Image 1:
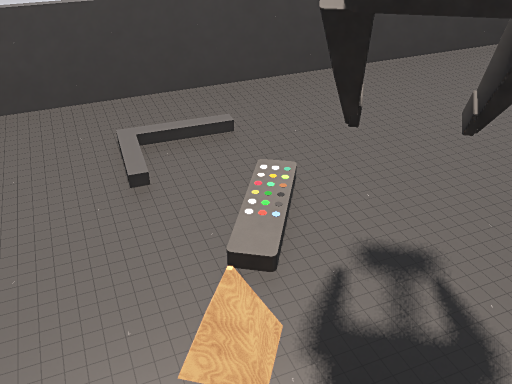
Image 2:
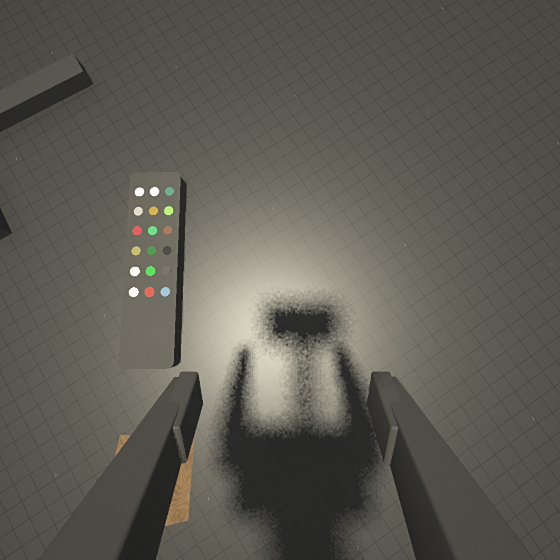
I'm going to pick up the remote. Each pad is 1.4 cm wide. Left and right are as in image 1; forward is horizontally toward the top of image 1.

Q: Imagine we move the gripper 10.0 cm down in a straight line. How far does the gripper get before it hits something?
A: All the way
